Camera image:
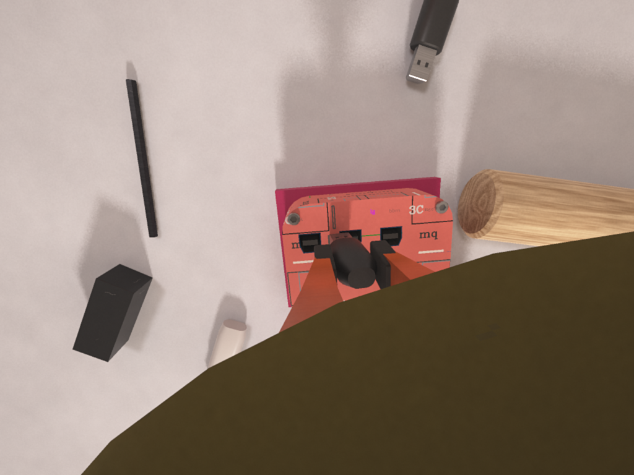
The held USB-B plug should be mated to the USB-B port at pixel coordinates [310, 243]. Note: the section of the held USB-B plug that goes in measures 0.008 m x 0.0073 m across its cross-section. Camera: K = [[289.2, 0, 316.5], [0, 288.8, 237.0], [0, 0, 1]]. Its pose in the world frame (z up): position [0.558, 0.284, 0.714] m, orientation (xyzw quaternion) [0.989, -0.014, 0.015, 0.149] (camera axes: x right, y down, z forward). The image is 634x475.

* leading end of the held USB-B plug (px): (339, 241)
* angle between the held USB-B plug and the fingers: 5°
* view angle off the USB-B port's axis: 18°
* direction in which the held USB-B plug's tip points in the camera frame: [-0.11, -0.29, 0.95]
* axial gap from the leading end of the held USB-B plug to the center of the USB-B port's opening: 0.5 mm
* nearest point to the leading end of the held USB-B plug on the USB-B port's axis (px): (310, 243)
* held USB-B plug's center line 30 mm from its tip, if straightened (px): (349, 270)
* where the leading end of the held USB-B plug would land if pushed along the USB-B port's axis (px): (339, 241)
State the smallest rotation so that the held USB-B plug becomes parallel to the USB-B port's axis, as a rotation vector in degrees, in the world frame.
[0, -5, 0]
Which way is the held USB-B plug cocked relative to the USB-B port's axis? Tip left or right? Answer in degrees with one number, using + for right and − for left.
-5
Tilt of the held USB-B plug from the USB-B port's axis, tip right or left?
left
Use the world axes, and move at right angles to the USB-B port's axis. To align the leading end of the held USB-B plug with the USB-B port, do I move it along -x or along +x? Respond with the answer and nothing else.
-x
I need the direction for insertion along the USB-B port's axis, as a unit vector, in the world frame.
[0.00, 0.00, -1.00]
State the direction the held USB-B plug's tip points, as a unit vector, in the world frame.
[-0.08, 0.00, -1.00]
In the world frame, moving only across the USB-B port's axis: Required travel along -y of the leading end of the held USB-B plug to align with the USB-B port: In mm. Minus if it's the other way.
+0.5
